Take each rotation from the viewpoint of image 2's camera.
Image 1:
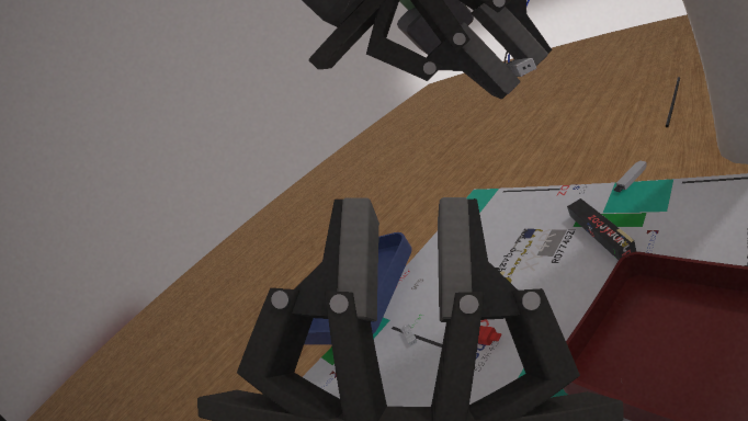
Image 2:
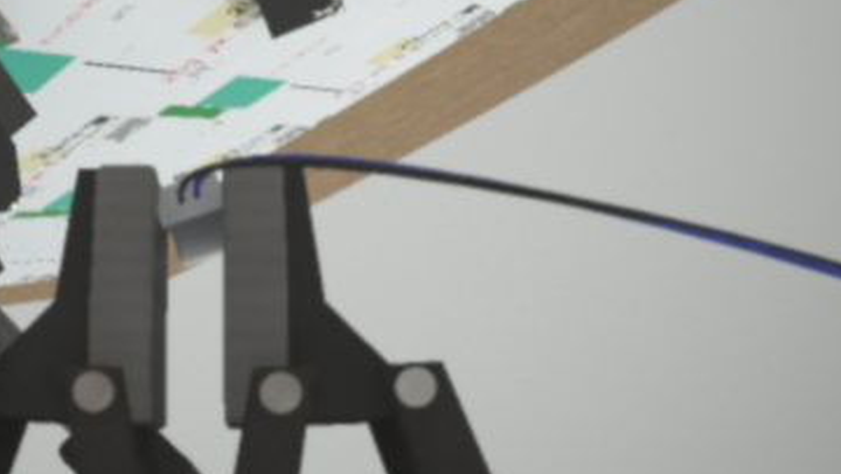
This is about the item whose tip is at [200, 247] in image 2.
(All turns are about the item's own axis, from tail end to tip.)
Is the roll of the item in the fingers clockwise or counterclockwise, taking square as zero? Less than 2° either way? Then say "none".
Counterclockwise
